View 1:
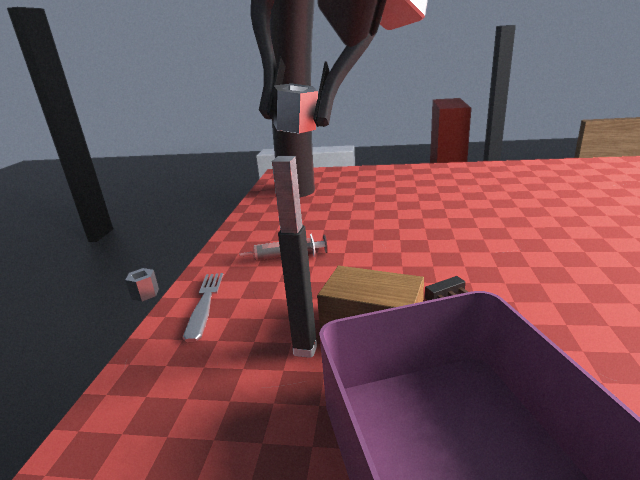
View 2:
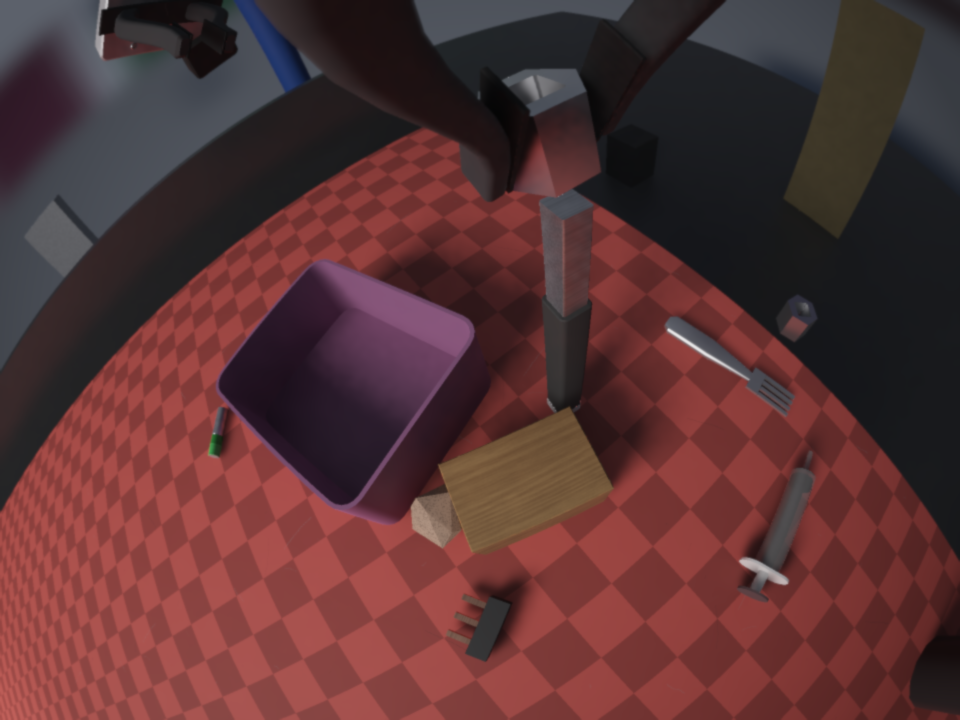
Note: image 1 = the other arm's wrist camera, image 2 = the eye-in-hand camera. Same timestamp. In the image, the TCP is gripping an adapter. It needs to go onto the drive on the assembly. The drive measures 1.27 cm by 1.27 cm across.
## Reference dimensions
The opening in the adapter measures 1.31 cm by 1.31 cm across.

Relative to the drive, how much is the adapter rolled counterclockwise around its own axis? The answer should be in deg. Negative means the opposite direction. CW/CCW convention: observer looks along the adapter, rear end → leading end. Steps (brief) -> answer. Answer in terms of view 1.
Across its leading end, its midline runs from [274, 123] to [314, 129]
Matched to the drive, that would run from [274, 124] to [314, 129]
So it's rolled about 2° clockwise
Answer: -2
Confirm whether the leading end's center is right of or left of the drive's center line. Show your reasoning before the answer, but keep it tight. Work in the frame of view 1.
Leading end at [294, 126], drive at [283, 158]
Gap along the axis ≈ 19.4 mm
Pushed straight on, it lands at [297, 156]
Its miss has a component of 13.7 px right
Scale that way ≈ 1.53 px/mm
Offset = 13.7 / 1.53 = 9.0 mm
Answer: Right
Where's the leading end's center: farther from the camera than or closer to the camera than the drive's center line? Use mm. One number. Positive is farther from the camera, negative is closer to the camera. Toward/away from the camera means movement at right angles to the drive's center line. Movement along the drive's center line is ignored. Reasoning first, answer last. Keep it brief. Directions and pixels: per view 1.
View 1: leading end at [294, 126], drive at [283, 158]
View 2: leading end at [550, 165], drive at [566, 202]
Let g be the gap along the axis, d the offset away from view 1's camera, and s the offset to the right in view 1
s ≈ 8.9 mm
In view 1 it looks 19.0 mm out along the axis: 0.97 g + 0.25 d = 19.0
In view 2 it looks -3.8 mm across the axis (right is positive): 0.84 d - 0.55 s = -3.8
Solving: g = 19.3 mm, d = 1.3 mm
Answer: 1.3
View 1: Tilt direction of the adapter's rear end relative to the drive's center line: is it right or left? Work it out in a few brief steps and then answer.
Leading end at [294, 126]
20 mm back along its center line: [295, 94]
If it were straight, that would be at [291, 93]
The difference has a component of 4.3 px right
At about 1.63 px/mm, that's 4.3 / 1.63 = 2.6 mm
Its rear end leans asin(2.6 / 20) = 7° that way, so its leading end points left
Answer: Right
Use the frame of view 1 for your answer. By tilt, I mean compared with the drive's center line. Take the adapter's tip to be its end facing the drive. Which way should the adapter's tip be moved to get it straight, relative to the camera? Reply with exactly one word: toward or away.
toward
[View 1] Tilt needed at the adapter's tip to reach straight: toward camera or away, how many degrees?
Toward, 6°
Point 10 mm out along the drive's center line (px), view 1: [281, 143]
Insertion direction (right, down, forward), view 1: [0.07, 0.90, 0.44]
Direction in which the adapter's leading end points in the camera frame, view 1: [-0.07, 0.86, 0.51]
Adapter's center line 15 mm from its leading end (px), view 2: [537, 119]
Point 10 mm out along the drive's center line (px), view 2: [565, 177]
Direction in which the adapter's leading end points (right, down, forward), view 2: [0.33, 0.44, 0.84]
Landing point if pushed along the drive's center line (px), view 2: [554, 219]
